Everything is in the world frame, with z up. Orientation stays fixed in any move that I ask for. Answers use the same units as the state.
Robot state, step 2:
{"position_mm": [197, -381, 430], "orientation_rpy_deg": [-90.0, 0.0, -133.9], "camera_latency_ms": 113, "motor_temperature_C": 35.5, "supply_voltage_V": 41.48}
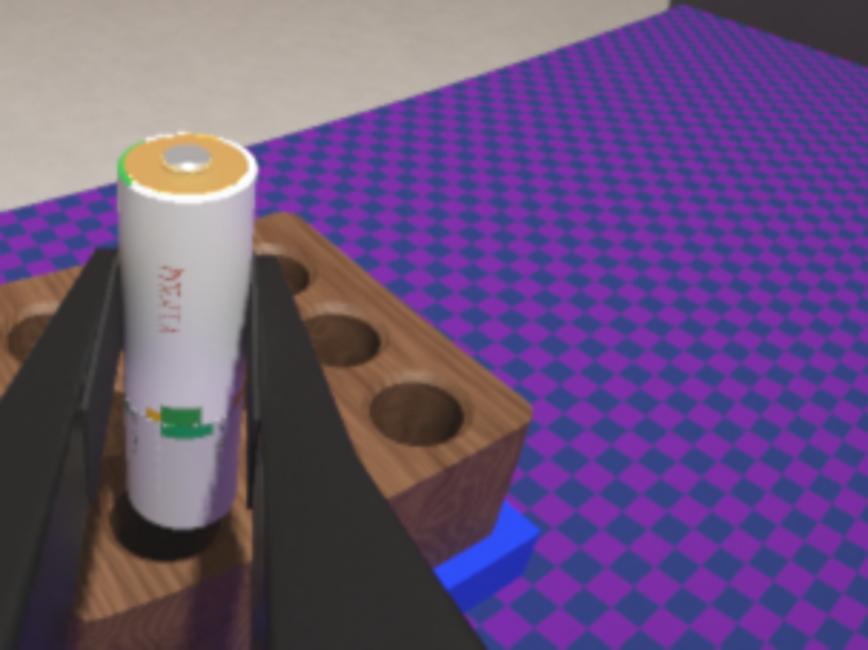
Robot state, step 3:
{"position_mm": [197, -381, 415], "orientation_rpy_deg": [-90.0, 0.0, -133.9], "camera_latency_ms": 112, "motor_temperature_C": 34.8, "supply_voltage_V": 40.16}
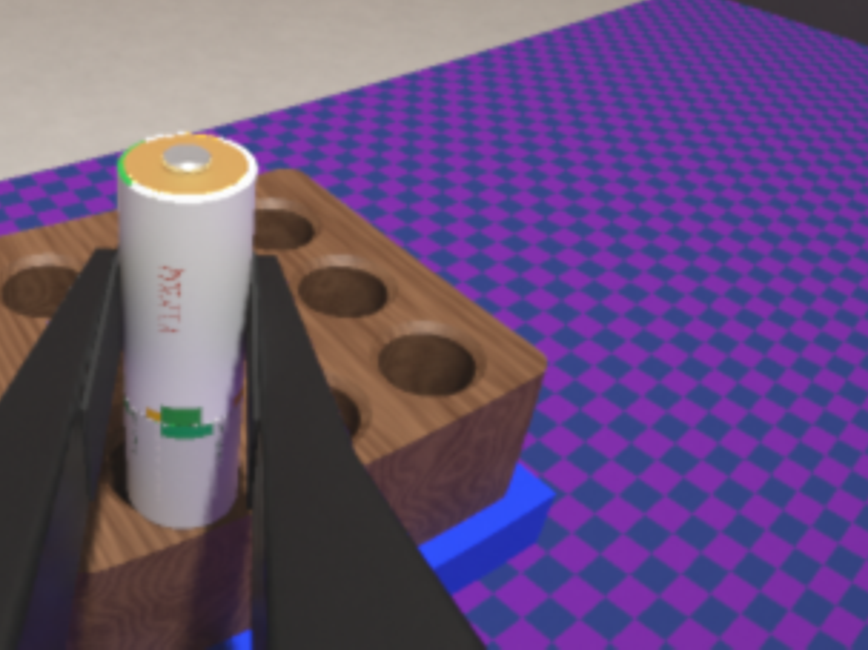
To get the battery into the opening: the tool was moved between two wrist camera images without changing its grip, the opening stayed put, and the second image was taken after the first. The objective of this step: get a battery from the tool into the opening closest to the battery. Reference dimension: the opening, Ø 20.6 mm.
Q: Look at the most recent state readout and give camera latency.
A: 112 ms
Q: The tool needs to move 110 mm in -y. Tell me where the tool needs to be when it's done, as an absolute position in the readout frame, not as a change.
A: [197, -491, 415]
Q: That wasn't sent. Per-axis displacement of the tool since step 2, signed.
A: [0, 0, -15]
